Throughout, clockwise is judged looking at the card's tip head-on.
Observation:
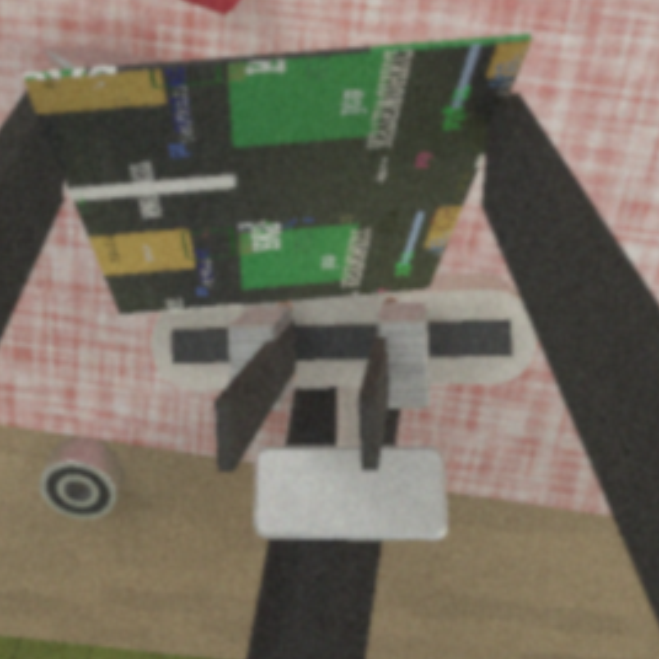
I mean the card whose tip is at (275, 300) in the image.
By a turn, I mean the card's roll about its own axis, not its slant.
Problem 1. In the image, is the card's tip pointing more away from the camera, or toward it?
away

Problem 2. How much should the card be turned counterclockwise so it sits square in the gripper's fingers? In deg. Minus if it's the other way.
6

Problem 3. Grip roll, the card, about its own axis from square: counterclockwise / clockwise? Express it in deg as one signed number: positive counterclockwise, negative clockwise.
-6
